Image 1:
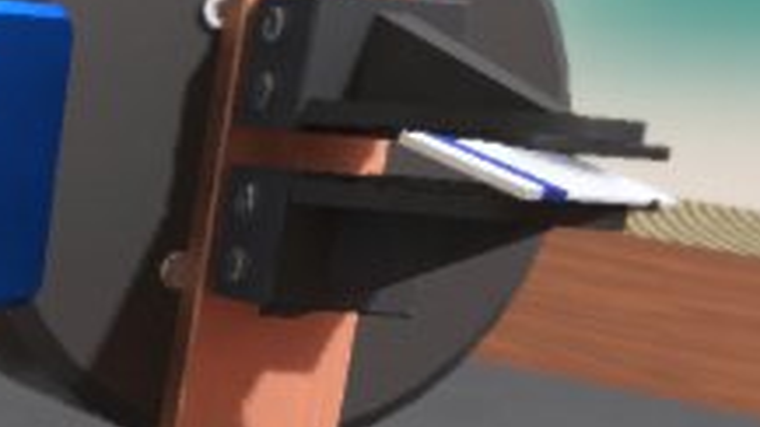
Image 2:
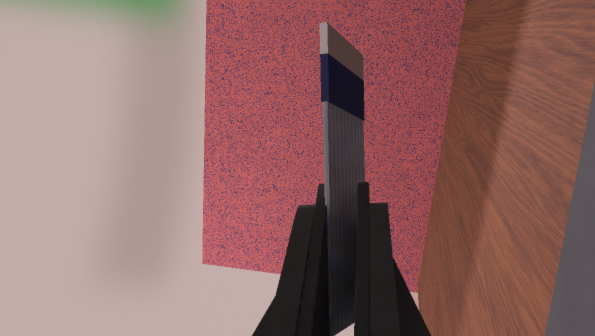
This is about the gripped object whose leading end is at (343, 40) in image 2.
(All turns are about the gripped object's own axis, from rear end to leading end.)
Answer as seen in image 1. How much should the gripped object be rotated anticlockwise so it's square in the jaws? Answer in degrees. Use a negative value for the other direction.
18.1
